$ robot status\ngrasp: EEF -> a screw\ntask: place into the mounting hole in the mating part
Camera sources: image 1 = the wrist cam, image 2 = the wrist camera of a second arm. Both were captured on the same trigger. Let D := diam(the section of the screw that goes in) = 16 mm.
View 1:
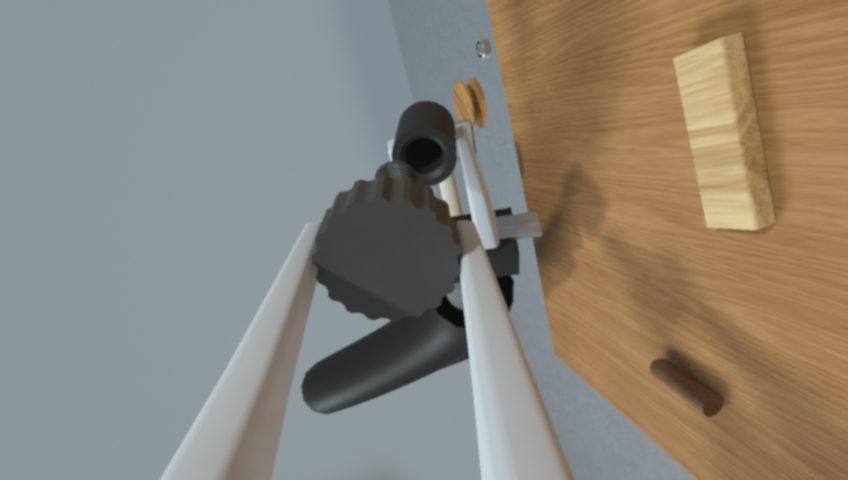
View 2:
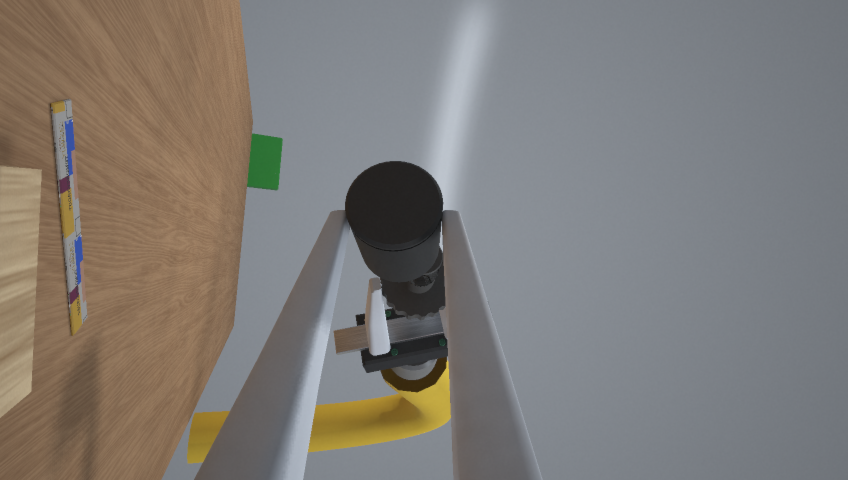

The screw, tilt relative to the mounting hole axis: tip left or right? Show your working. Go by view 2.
Tip at (424, 255)
50 mm back along its center line: (417, 281)
If it were straight, that would be at (424, 288)
The difference has a component of 6.0 px left
At about 1.94 px/mm, that's 6.0 / 1.94 = 3.1 mm
Its tail end leans asin(3.1 / 50) = 4° that way, so its tip points right
Answer: Right

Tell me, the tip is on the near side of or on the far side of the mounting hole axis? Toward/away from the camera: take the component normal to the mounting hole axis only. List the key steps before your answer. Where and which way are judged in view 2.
Tip at (424, 255), mounting hole at (400, 244)
Gap along the axis ≈ 25.5 mm
Pushed straight in, it lands at (424, 231)
Its miss has a component of 11.3 px to the far side
Scale that way ≈ 2.66 px/mm
Offset = 11.3 / 2.66 = 4.2 mm
Answer: Far side

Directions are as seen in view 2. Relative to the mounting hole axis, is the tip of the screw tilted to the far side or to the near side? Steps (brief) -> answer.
Tip at (424, 255)
50 mm back along its center line: (417, 281)
If it were straight, that would be at (424, 288)
The difference has a component of 7.2 px to the far side
At about 1.88 px/mm, that's 7.2 / 1.88 = 3.8 mm
Its tail end leans asin(3.8 / 50) = 4° that way, so its tip points to the near side
Answer: Near side
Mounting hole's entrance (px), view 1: (424, 158)
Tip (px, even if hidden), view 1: (396, 180)
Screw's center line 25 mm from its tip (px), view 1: (392, 211)
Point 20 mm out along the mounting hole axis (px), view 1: (422, 180)
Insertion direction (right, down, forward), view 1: [0.04, -0.59, 0.81]
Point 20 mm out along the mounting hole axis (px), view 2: (402, 262)
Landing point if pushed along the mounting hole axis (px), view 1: (401, 150)

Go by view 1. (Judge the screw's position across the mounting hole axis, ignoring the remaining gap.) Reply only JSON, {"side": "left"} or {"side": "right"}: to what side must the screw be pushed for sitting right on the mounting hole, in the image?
{"side": "right"}

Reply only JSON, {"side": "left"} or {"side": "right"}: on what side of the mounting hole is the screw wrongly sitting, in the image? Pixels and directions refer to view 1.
{"side": "left"}

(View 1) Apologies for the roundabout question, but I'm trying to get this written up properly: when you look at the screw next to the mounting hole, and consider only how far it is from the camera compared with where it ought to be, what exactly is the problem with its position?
It's too close to the camera

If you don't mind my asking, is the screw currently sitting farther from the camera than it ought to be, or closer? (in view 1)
closer
